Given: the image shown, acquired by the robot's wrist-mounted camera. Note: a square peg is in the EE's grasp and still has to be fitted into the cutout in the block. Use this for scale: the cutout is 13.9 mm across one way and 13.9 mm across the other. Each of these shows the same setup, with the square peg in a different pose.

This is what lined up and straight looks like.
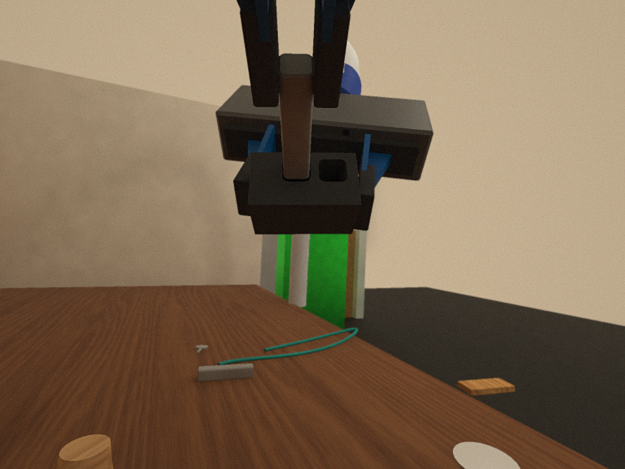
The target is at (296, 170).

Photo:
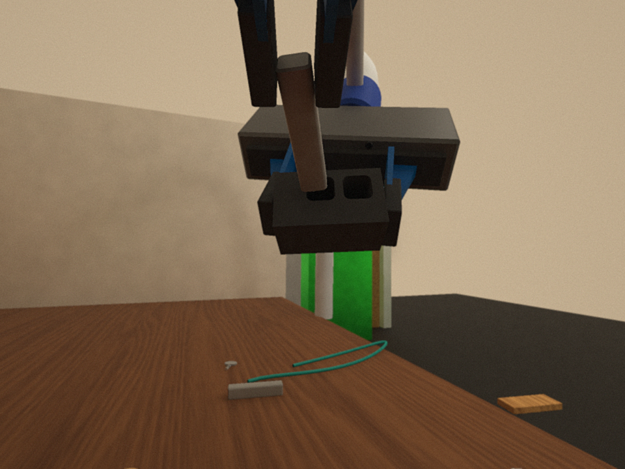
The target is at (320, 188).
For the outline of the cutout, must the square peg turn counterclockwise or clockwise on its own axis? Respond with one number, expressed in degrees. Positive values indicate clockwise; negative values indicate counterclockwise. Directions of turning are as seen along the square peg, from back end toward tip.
0
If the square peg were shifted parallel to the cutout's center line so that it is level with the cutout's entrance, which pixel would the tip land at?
(314, 188)
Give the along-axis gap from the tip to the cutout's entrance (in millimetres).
3.8 mm

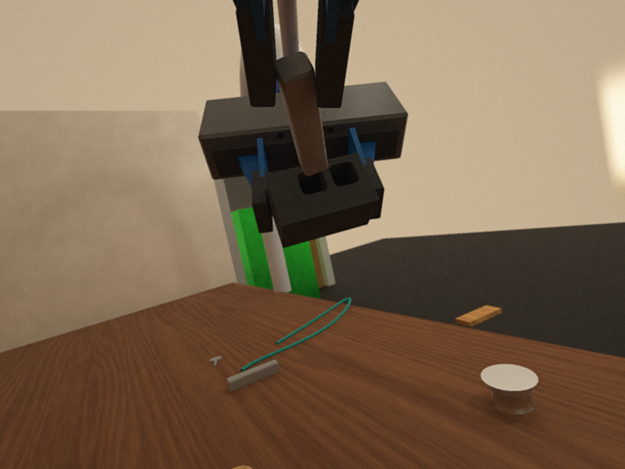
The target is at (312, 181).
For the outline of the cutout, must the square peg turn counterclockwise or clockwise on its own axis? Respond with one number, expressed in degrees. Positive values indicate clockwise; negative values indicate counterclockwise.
2
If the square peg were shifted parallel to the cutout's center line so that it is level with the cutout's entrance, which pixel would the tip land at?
(312, 177)
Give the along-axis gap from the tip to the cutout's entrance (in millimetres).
11.9 mm

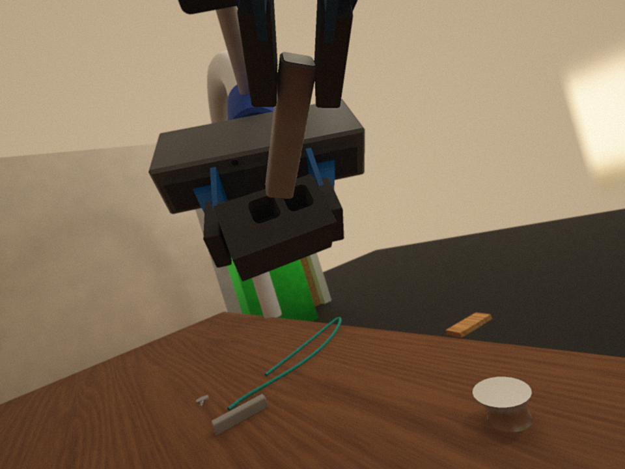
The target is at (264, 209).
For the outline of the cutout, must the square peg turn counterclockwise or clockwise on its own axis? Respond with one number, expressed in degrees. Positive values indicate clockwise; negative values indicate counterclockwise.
-18
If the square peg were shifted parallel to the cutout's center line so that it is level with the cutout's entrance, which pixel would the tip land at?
(280, 207)
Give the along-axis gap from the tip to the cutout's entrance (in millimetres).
14.0 mm

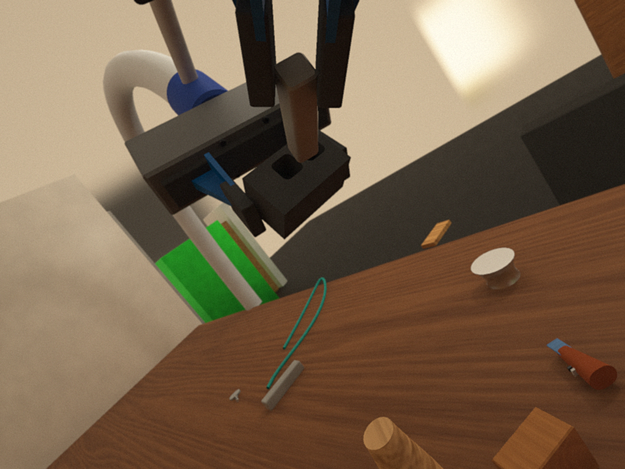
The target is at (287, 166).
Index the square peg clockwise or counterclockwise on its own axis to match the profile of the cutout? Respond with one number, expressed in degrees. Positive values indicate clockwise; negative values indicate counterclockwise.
-14
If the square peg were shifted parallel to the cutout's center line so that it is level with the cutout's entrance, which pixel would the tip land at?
(301, 167)
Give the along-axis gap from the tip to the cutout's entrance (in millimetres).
14.5 mm
